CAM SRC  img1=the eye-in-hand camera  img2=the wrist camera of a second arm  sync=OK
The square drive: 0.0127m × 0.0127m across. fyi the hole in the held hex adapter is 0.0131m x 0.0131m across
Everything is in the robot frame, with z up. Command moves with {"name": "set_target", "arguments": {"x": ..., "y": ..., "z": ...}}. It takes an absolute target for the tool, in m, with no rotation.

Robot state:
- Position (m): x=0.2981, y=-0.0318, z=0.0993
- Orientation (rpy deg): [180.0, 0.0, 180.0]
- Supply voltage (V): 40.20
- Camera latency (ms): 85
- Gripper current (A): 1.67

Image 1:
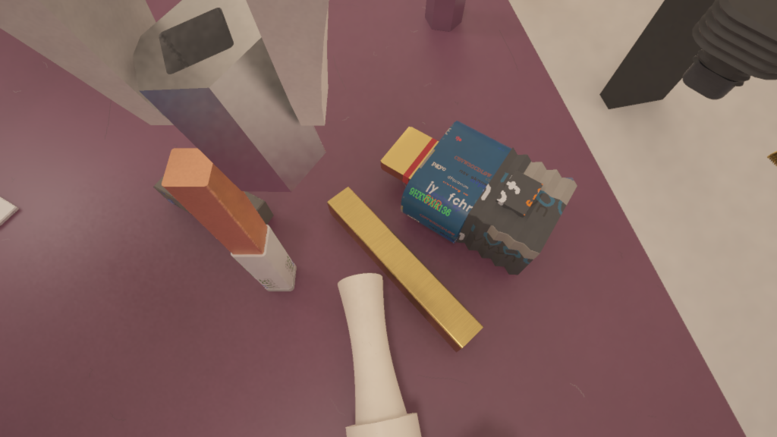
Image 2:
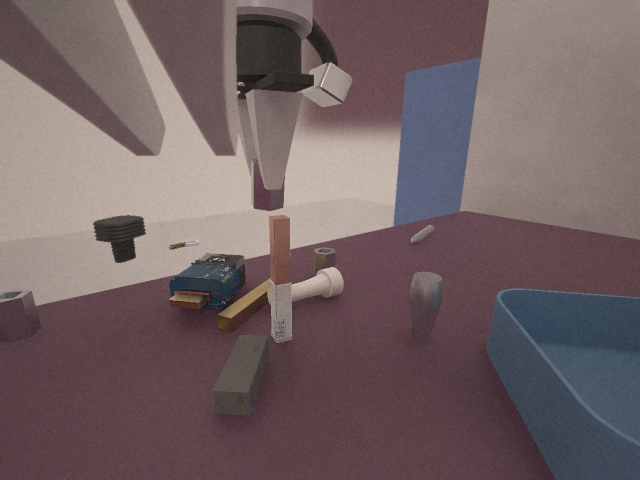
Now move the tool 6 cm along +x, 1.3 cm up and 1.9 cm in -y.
{"name": "set_target", "arguments": {"x": 0.3581, "y": -0.0508, "z": 0.1123}}

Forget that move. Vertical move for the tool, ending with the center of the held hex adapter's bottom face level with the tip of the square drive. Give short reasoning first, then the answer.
Now at x=0.2981, y=-0.0318, z=0.0993
Move by x=0.0000, y=0.0000, z=-0.0046
x: 0.2981 + 0.0000 = 0.2981
y: -0.0318 + 0.0000 = -0.0318
z: 0.0993 - 0.0046 = 0.0947
=> {"name": "set_target", "arguments": {"x": 0.2981, "y": -0.0318, "z": 0.0947}}
